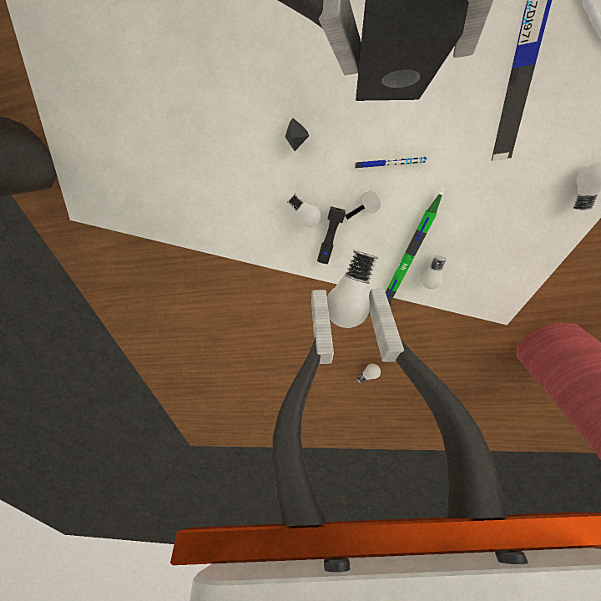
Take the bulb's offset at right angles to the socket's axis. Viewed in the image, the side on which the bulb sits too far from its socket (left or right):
Left

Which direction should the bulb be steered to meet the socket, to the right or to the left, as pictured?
It should be steered to the right.

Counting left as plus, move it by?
-4.1 mm

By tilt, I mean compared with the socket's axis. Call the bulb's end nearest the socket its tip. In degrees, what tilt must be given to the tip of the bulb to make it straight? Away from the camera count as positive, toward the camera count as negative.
-8°

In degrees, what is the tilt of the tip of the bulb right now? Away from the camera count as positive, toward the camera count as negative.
+8°

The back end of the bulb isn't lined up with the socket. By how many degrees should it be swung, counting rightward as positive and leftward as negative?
+12°

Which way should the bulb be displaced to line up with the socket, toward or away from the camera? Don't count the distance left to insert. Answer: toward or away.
away

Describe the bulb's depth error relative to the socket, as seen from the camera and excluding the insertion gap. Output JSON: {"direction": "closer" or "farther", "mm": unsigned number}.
{"direction": "closer", "mm": 2.5}
